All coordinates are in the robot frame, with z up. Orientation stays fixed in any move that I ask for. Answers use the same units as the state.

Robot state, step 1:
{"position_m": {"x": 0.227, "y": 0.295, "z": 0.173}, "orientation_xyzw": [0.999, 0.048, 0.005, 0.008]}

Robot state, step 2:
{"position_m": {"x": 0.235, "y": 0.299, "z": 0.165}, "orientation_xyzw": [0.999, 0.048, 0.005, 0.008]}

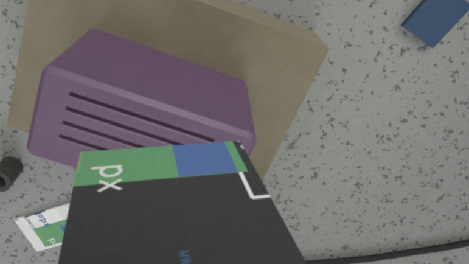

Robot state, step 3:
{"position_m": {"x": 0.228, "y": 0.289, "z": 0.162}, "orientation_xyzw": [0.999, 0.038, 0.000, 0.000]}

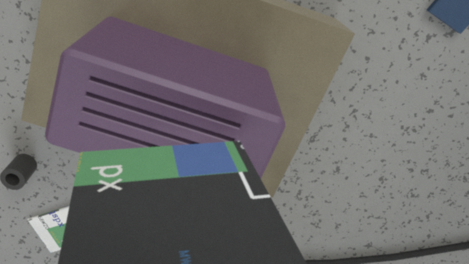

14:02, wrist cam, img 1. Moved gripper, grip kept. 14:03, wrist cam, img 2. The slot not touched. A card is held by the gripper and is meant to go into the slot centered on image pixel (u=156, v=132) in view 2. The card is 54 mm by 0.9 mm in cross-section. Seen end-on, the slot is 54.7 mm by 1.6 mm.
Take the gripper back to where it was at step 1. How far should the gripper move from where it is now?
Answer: {"x": -0.001, "y": 0.006, "z": 0.011}

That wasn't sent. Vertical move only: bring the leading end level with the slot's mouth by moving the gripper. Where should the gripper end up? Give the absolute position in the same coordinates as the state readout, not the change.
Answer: {"x": 0.228, "y": 0.289, "z": 0.154}

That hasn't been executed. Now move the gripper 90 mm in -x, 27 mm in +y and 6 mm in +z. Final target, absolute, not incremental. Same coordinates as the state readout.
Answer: {"x": 0.138, "y": 0.316, "z": 0.168}
